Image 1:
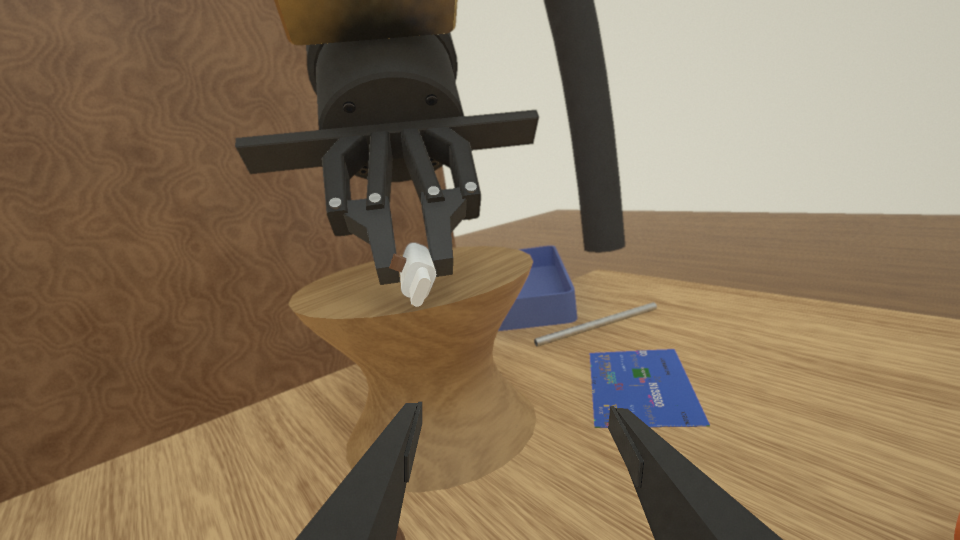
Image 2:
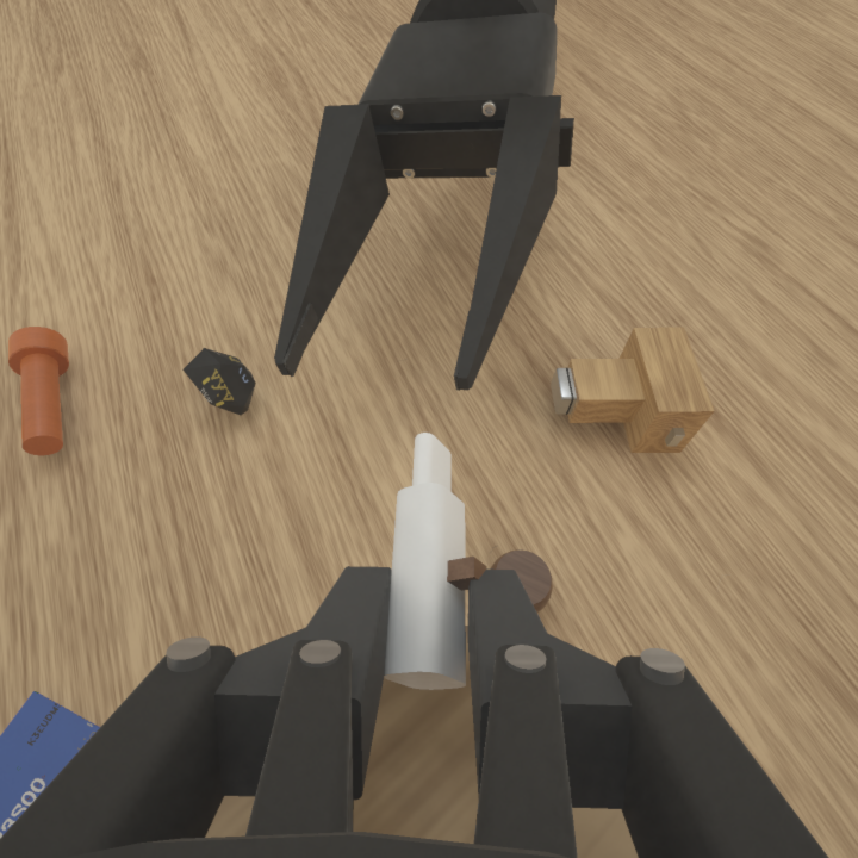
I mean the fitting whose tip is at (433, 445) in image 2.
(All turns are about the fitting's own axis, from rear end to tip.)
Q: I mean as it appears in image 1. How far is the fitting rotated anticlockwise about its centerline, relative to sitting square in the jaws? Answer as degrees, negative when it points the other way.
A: -29
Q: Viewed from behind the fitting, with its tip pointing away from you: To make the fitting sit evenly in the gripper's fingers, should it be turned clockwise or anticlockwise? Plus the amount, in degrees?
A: clockwise, 29°
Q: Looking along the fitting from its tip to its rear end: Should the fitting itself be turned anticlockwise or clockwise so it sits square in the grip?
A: anticlockwise
